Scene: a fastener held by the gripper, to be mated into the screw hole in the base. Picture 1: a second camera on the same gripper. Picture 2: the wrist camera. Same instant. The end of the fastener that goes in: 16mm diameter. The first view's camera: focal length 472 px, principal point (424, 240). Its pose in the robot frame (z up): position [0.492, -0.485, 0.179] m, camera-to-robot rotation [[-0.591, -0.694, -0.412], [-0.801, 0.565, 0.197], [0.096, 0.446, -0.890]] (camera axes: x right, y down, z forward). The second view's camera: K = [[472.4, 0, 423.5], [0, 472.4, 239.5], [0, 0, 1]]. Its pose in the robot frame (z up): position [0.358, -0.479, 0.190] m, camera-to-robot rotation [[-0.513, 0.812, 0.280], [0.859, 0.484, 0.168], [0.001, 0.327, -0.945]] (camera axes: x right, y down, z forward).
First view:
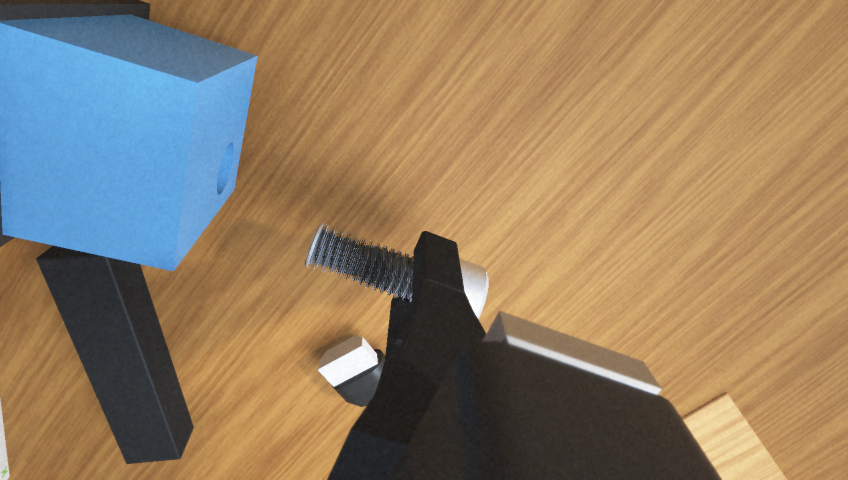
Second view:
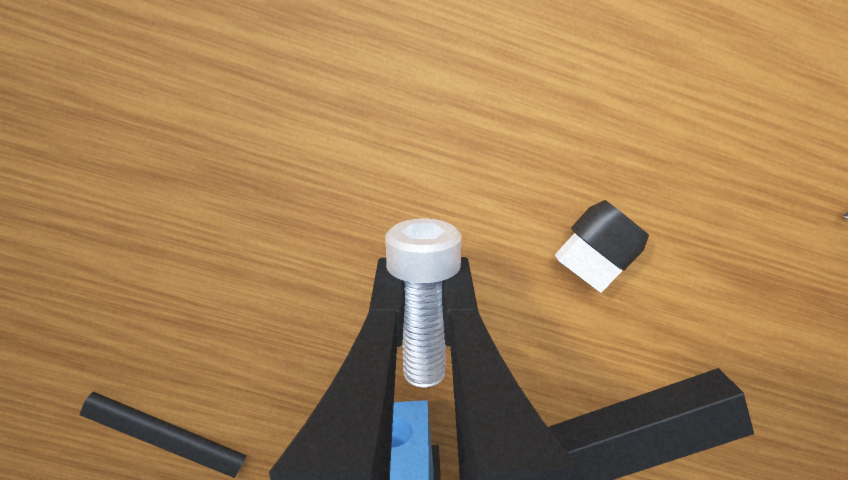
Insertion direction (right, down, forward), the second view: [0.07, 0.94, 0.33]
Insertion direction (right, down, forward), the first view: [-0.94, -0.24, -0.22]

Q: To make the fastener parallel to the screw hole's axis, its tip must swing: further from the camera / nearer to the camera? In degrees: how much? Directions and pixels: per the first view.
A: 3° nearer

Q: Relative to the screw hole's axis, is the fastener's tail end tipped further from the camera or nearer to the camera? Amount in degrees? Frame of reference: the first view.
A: 3° nearer
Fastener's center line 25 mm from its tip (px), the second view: (424, 318)
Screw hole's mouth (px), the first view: (225, 168)
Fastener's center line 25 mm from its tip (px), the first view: (384, 269)
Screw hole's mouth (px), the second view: (392, 432)
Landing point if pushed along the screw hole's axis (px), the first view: (213, 219)

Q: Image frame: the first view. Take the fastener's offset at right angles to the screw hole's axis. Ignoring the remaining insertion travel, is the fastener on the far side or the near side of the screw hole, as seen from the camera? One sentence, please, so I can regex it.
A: It is on the far side.

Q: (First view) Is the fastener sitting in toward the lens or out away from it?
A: out
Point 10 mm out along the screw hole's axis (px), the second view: (389, 412)
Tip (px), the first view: (312, 244)

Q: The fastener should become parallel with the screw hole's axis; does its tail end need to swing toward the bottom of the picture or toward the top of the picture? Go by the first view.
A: Up

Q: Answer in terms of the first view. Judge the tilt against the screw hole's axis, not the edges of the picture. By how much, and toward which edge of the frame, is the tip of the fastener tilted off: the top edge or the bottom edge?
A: 6° toward the top edge
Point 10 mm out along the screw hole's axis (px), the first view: (258, 177)
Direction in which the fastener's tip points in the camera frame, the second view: [0.01, 0.91, 0.42]
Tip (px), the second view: (424, 373)
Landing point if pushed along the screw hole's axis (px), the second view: (430, 440)

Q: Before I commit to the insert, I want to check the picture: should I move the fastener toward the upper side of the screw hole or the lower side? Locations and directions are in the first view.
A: Move it toward the upper side in the picture.

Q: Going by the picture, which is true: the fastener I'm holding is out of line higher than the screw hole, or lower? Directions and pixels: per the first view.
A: lower

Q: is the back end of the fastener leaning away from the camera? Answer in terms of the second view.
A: no

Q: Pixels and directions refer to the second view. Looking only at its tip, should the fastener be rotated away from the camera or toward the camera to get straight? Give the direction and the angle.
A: Toward the camera, 6°
